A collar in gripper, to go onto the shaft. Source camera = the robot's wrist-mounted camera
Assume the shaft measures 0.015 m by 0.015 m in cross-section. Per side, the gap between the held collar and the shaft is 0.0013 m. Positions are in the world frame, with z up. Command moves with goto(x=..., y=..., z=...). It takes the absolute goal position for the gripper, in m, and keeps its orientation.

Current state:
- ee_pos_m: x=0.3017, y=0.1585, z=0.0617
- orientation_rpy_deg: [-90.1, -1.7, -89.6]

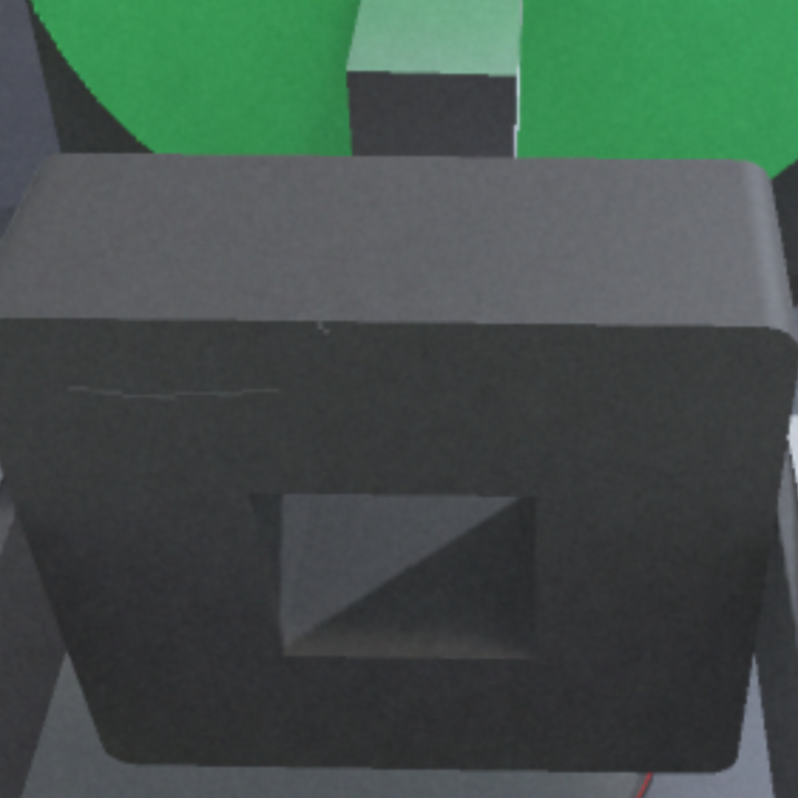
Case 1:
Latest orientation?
[-90.1, -1.7, -89.6]
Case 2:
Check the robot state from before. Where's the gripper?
x=0.3017, y=0.1585, z=0.0617
